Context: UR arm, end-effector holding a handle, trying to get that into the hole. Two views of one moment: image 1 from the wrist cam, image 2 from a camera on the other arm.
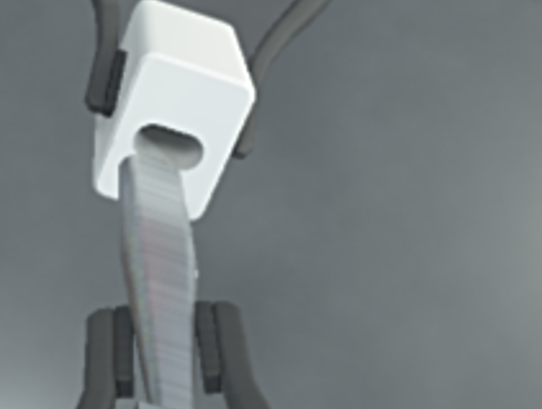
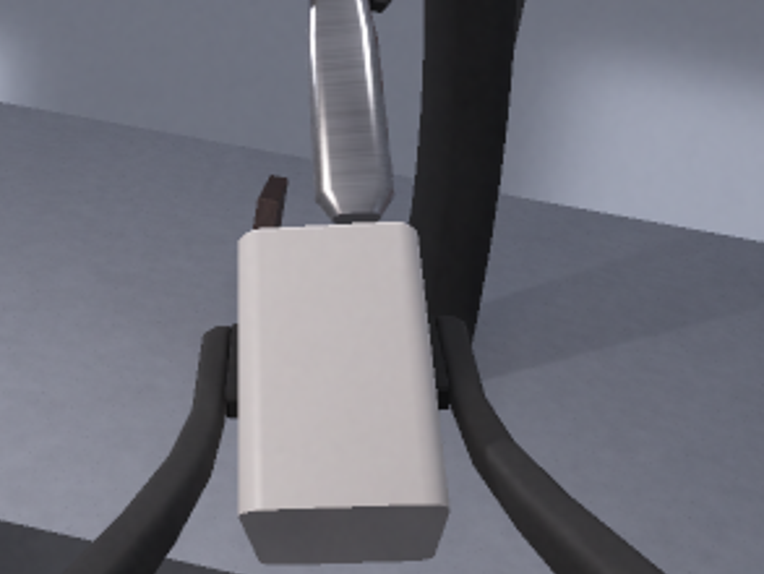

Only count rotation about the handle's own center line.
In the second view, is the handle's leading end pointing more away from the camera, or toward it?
toward

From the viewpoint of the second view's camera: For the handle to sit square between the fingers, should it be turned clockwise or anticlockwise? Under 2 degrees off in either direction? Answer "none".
clockwise
